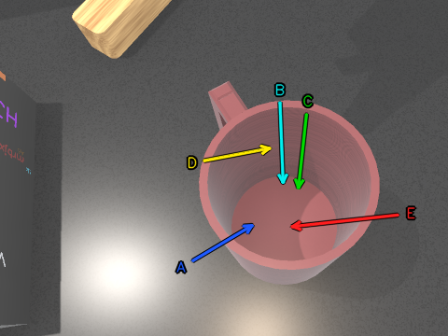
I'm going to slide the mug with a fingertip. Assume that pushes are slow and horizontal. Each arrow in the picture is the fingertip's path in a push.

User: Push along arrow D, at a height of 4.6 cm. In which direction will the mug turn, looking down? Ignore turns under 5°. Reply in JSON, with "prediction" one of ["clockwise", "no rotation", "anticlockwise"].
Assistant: {"prediction": "clockwise"}

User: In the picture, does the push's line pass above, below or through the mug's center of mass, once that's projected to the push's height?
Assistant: Above it

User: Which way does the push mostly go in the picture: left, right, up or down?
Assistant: right

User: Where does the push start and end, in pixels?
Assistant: From (204, 160) to (269, 148)
